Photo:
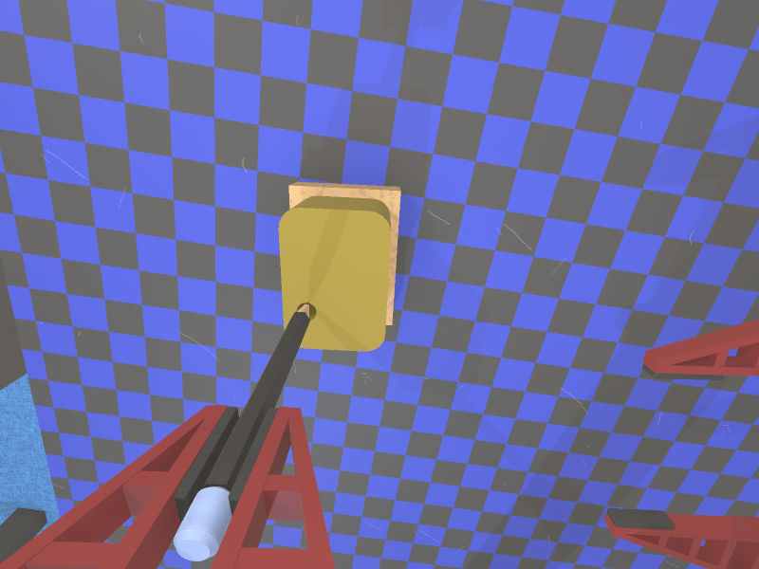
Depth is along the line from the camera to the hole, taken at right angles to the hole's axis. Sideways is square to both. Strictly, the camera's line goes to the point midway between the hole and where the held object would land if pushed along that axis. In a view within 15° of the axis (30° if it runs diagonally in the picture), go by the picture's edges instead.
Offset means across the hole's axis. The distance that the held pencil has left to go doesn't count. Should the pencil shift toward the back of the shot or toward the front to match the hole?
Toward the back
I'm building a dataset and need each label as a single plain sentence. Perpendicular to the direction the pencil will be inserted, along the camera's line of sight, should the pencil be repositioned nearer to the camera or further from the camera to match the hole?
It should be repositioned further from the camera.
